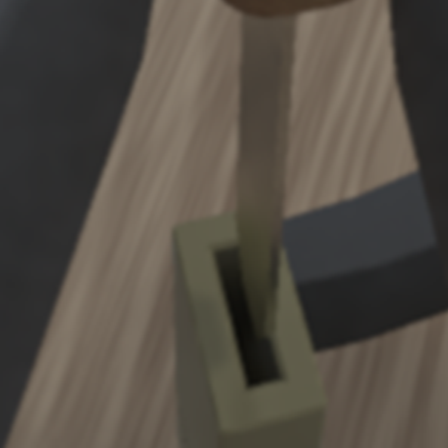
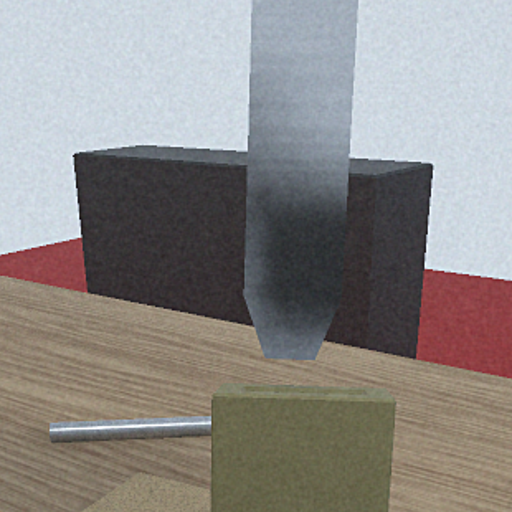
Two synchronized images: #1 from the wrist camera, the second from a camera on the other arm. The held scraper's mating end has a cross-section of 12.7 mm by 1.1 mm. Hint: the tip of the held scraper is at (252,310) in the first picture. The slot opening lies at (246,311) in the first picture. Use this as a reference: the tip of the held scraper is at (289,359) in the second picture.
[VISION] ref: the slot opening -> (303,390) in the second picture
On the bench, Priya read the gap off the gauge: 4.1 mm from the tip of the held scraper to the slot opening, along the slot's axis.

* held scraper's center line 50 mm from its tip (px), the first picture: (266,34)
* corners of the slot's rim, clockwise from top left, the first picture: (212,248), (245,240), (282,377), (246,387)
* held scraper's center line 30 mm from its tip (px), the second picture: (300,114)
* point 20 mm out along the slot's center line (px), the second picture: (310,234)
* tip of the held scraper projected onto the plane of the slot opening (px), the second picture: (288,390)
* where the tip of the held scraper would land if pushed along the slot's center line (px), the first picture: (252,328)
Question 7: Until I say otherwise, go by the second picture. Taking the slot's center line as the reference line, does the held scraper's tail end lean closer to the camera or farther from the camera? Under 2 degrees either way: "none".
none
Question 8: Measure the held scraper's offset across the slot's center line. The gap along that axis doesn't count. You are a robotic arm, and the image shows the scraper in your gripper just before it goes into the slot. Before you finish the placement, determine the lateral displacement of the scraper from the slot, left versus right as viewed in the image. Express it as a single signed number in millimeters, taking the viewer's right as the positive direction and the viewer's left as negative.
-2 mm
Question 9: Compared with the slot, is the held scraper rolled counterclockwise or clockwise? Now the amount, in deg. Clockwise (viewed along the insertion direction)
0 degrees
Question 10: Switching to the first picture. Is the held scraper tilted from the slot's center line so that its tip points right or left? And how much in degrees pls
0 degrees
